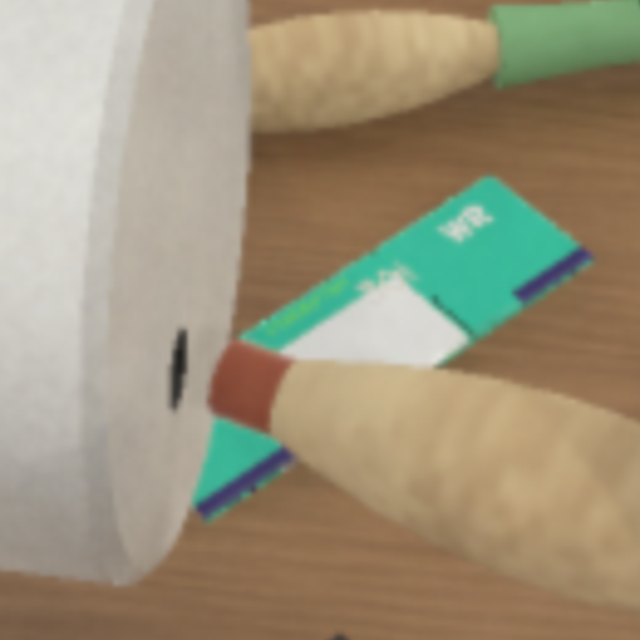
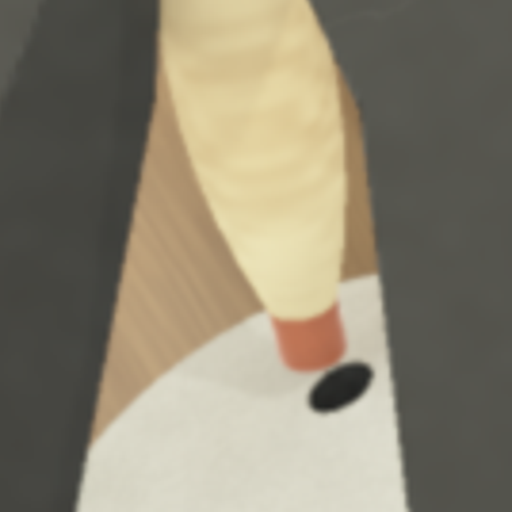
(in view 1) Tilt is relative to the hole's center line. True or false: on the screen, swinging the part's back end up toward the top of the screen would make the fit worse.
False

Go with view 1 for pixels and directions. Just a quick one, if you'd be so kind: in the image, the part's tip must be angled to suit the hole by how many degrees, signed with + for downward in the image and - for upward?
+12°

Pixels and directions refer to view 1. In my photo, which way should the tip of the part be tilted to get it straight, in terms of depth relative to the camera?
Toward the camera

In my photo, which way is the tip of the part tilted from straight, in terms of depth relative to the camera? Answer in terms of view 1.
Away from the camera

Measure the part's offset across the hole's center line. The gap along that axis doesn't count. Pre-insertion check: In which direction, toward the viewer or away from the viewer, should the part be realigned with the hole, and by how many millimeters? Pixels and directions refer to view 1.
Toward the viewer, 1.5 mm

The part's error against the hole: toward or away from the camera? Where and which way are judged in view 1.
Away
